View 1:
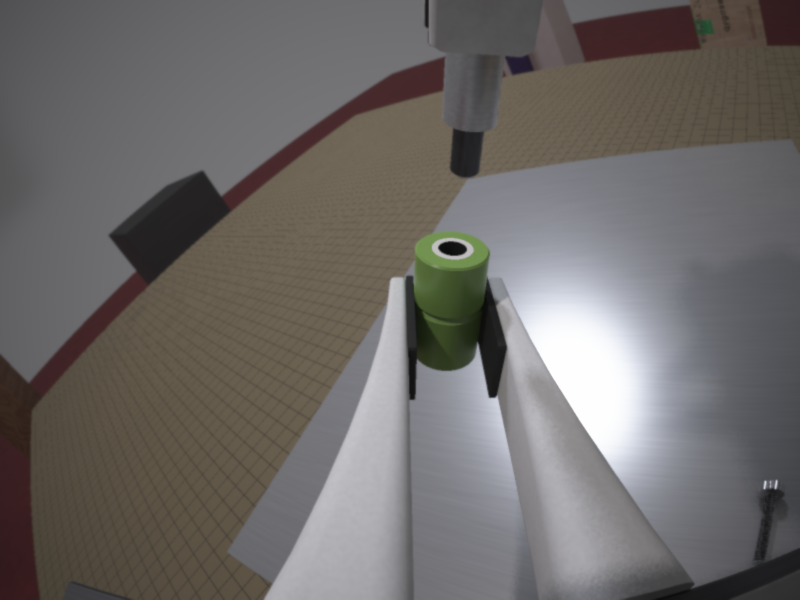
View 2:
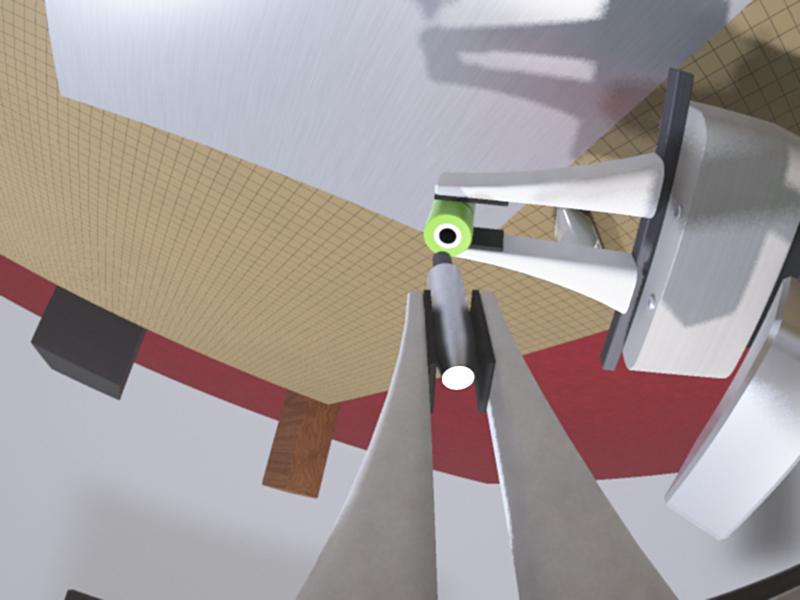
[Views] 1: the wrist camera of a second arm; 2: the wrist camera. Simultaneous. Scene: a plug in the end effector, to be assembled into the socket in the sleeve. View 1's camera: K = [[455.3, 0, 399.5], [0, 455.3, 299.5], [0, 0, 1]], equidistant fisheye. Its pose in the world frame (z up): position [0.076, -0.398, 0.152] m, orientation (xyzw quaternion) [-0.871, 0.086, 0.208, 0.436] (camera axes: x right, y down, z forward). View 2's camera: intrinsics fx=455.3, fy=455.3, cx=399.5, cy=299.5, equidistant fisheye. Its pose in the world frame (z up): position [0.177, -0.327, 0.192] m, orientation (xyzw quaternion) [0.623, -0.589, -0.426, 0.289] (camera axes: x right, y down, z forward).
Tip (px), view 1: (464, 172)
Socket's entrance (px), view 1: (452, 248)
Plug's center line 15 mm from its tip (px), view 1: (471, 98)
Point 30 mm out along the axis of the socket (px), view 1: (461, 101)
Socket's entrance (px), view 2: (447, 236)
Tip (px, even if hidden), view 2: (441, 258)
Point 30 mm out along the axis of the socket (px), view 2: (435, 287)
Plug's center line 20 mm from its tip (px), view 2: (447, 298)
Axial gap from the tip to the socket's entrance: 16 mm
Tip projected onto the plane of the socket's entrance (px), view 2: (447, 232)
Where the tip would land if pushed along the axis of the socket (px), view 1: (458, 248)
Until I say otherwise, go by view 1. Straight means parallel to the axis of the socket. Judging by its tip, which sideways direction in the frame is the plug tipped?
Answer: Left
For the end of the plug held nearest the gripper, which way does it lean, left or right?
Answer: right
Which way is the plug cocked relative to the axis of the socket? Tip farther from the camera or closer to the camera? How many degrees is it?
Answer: 11° farther
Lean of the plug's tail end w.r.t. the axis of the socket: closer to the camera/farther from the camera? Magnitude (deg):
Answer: 11° closer
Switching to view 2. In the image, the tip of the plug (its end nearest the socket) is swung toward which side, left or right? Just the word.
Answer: left
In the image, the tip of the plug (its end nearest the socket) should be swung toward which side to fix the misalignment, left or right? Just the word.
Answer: right
